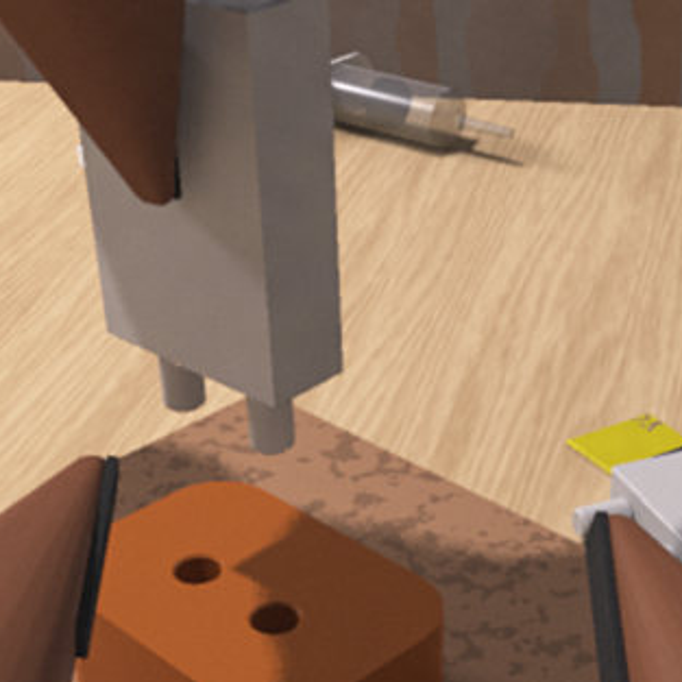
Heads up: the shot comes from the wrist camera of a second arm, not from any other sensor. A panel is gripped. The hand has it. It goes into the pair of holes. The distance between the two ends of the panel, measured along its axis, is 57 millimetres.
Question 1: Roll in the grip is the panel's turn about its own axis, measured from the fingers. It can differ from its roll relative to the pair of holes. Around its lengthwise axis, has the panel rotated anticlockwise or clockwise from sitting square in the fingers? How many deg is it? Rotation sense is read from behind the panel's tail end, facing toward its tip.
8 degrees clockwise
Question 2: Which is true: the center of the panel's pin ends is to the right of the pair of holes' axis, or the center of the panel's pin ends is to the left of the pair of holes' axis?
Right
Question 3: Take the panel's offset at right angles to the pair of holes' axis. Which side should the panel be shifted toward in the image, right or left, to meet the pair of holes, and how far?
Left, 1 mm
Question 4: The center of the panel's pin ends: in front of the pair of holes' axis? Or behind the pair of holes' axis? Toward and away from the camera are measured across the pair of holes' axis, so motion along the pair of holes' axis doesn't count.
In front
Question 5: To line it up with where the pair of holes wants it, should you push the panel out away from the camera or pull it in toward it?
Push out
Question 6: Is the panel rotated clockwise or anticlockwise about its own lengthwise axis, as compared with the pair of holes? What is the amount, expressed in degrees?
2 degrees anticlockwise
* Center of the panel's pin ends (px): (227, 424)
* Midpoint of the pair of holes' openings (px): (235, 592)
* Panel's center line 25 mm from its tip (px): (211, 248)
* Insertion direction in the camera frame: [0.07, 0.82, 0.57]
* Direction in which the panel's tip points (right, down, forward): [0.07, 0.82, 0.57]
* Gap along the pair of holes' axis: 29 mm
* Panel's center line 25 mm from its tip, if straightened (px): (211, 248)
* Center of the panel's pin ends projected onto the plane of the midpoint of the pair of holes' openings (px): (243, 598)
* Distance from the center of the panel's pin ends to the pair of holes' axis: 2 mm
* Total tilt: 0 degrees
